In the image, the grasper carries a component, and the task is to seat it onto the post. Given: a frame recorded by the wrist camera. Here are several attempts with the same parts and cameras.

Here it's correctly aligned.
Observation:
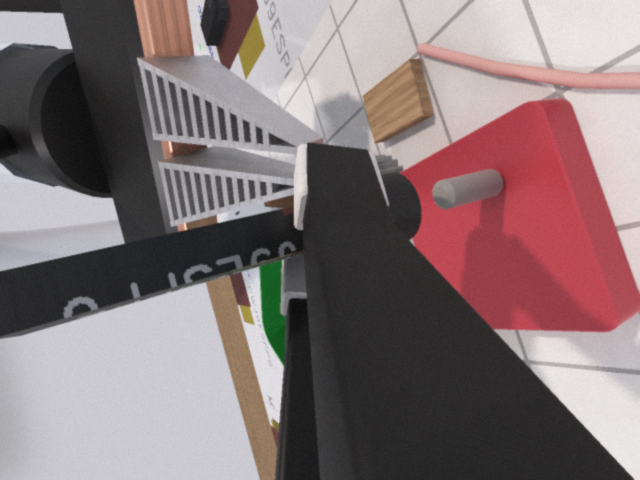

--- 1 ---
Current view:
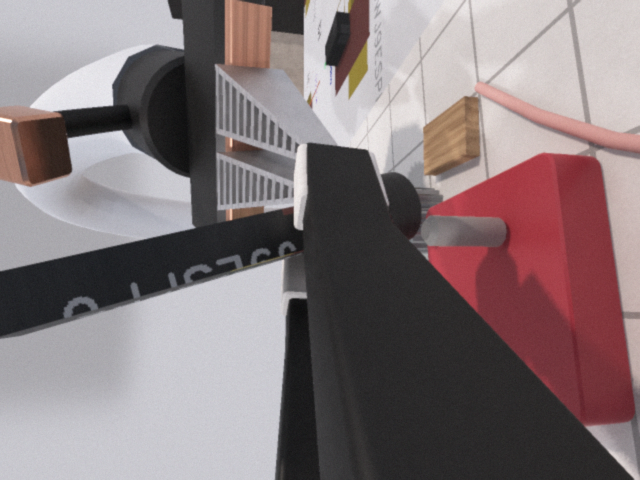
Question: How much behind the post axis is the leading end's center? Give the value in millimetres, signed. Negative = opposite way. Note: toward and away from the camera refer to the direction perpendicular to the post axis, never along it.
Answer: -2.8

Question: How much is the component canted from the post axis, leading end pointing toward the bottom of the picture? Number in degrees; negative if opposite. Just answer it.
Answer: -13.4

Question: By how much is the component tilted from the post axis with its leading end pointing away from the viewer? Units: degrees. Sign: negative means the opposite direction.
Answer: 17.3

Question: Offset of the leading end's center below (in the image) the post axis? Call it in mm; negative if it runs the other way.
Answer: -6.4

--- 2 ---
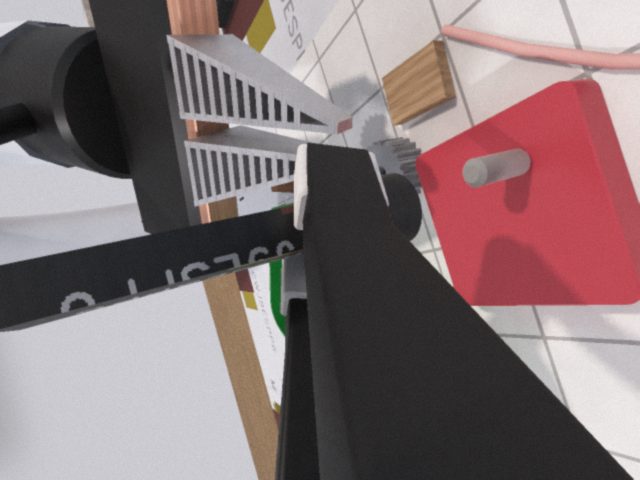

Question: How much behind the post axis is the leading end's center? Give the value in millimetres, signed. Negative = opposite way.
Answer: 2.5

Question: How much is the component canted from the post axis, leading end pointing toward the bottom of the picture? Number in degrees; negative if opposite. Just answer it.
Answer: 1.6

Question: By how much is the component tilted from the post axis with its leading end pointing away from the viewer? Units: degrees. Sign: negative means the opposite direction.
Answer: -1.4

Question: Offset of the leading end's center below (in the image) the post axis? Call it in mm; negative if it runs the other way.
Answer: 4.2

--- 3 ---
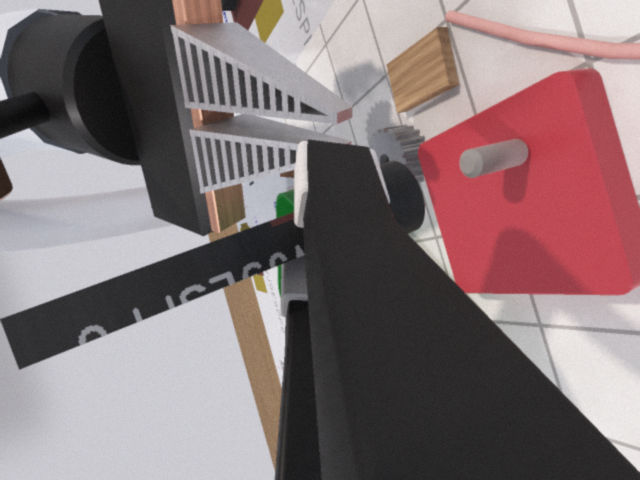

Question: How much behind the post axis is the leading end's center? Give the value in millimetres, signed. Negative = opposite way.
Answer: -4.1

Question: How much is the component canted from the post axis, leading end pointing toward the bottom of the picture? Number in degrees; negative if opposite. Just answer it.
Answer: -5.4

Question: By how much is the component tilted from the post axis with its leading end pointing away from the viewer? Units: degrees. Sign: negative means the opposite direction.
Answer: -8.6

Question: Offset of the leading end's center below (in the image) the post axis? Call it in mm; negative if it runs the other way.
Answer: 4.1

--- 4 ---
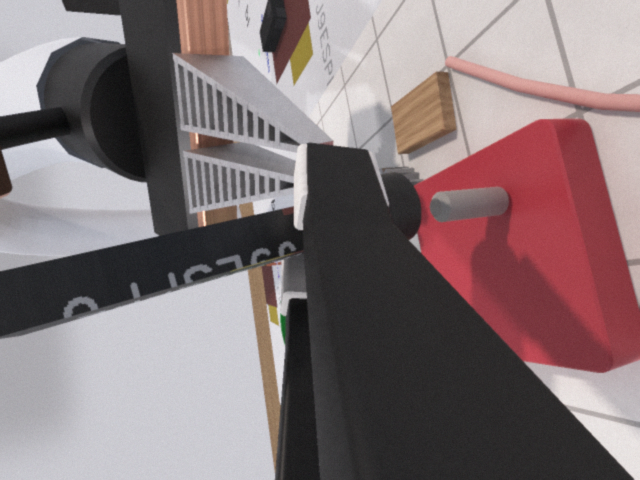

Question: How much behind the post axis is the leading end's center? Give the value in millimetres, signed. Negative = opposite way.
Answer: -0.4

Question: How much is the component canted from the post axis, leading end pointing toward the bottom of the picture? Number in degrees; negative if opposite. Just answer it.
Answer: -6.9

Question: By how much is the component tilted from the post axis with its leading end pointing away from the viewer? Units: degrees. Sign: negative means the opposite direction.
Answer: 7.3

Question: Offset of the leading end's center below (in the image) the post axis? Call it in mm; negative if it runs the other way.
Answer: -1.3

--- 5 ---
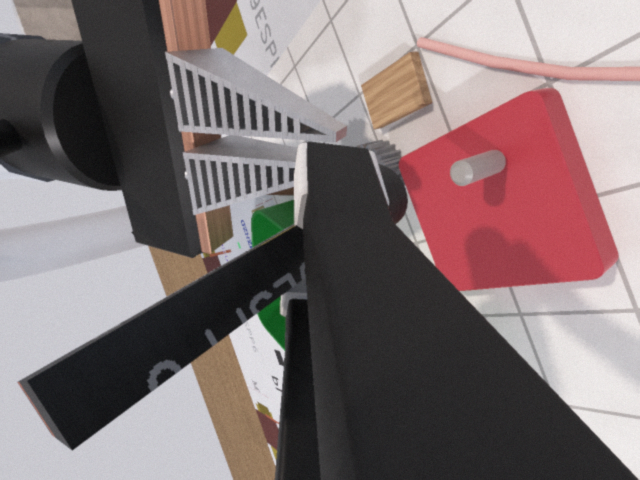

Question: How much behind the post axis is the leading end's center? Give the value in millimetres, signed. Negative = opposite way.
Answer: 1.0

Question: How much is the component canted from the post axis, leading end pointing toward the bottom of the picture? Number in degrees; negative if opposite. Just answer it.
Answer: -8.4

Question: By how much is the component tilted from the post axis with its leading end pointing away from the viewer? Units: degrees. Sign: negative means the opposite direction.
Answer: 11.2

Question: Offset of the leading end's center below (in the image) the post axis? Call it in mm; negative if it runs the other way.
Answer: -1.9

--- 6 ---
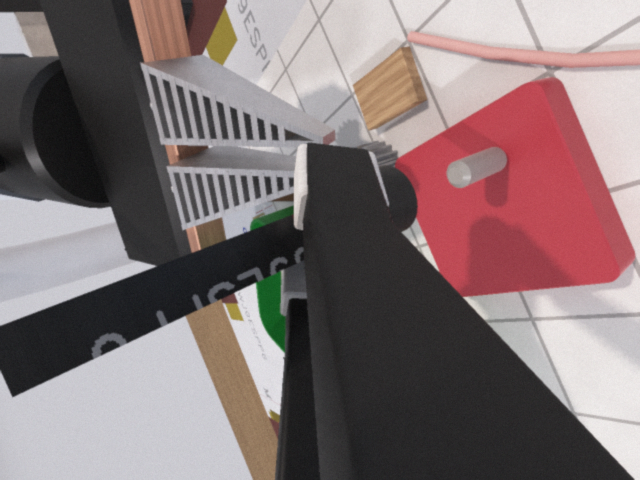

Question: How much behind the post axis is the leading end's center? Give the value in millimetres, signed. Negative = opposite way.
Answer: 0.8

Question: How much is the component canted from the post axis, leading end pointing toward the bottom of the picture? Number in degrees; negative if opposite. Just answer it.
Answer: -0.6

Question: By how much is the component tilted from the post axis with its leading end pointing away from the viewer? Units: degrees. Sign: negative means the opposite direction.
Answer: 1.2

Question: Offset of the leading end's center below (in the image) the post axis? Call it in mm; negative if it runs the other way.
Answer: -1.0
